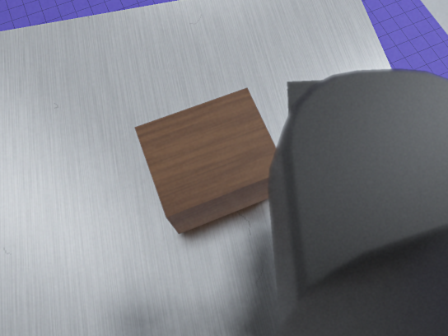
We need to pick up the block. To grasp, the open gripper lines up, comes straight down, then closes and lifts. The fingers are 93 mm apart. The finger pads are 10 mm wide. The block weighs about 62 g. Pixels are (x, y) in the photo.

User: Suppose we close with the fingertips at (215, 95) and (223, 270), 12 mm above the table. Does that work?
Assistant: Yes
